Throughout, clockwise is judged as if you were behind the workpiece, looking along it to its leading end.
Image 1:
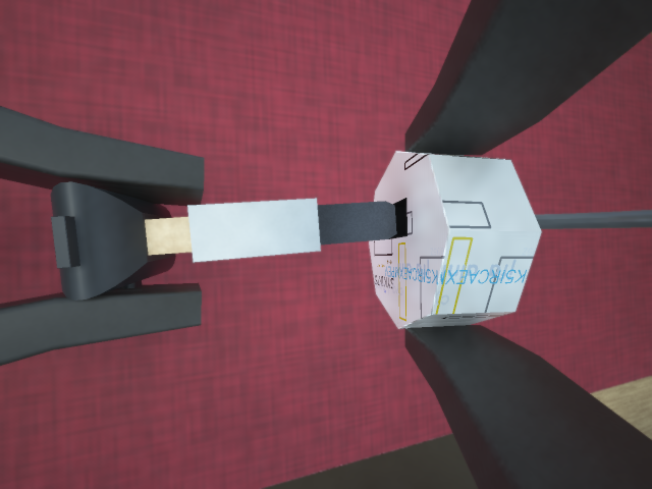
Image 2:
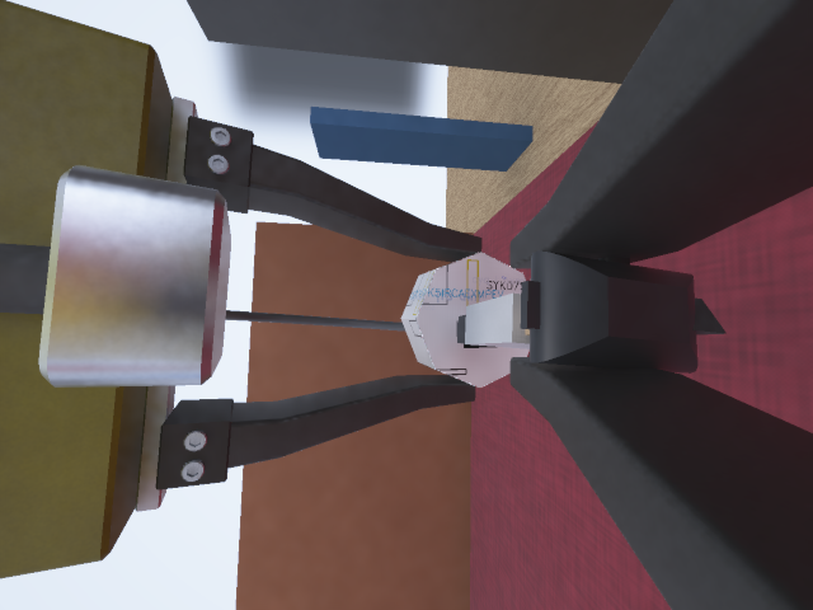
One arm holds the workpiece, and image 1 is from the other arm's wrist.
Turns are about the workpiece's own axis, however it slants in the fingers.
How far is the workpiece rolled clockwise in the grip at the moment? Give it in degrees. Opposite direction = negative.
4.7
